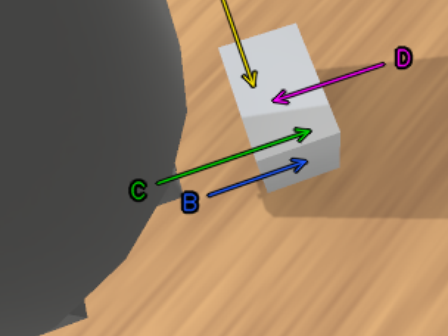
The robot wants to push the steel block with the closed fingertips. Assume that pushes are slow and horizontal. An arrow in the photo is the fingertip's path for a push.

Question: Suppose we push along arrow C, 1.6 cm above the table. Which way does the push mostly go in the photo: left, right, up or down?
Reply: right

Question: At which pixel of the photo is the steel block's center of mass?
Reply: [281, 110]

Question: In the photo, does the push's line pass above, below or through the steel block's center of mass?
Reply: Below it

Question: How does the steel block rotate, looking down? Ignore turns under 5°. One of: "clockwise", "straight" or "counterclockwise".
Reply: counterclockwise
